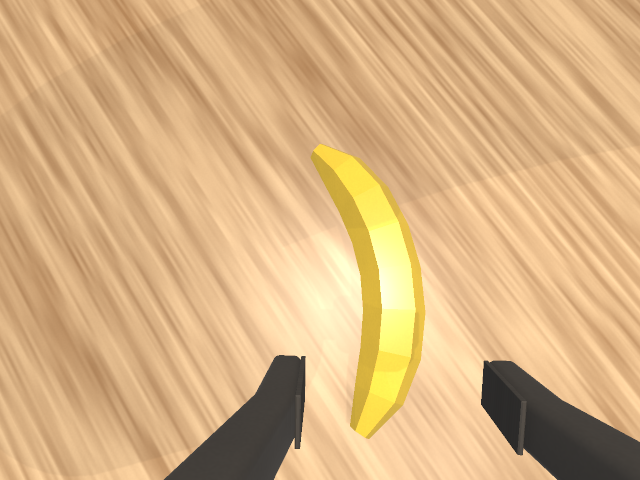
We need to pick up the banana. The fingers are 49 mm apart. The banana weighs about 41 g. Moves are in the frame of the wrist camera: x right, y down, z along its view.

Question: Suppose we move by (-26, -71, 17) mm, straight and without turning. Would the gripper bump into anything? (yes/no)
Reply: no
